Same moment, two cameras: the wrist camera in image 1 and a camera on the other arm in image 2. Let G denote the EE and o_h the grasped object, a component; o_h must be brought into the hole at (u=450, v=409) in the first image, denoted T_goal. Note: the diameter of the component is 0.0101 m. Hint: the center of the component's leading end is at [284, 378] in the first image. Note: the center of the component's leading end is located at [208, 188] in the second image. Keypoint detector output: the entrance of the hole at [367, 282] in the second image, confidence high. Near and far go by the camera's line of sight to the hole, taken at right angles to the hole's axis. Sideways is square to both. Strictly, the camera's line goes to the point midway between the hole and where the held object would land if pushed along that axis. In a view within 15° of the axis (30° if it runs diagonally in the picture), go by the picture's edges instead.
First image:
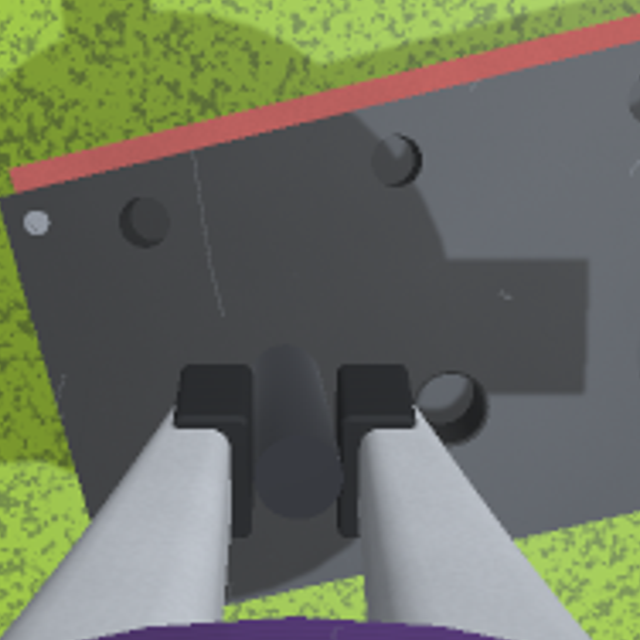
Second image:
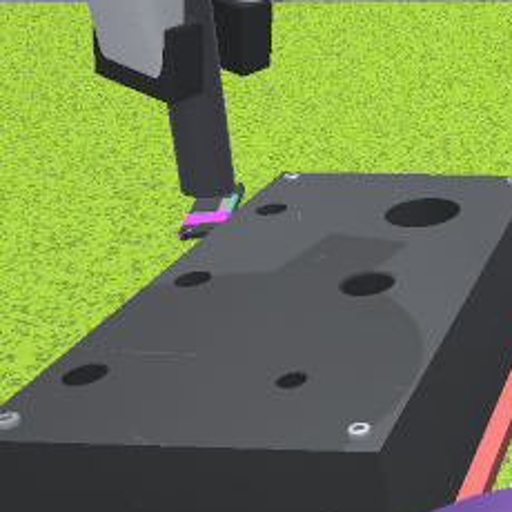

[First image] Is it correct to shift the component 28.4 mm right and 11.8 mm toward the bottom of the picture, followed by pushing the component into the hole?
No. Swing the component's back end 3° left and 5° toward the top of the picture, pivoting on its tip. Then make that move, and push it straight in.

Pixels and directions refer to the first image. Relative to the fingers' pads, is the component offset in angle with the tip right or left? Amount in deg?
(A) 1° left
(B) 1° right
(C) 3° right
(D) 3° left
D
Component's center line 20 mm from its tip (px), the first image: [290, 420]
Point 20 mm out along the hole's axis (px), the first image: [466, 435]
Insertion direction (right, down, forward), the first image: [-0.01, -0.22, 0.98]
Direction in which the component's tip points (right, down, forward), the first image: [-0.05, -0.31, 0.95]
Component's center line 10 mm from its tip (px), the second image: [201, 141]
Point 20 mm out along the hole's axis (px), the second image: [353, 205]
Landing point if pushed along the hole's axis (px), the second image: [246, 332]
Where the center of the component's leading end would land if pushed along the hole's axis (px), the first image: [286, 341]
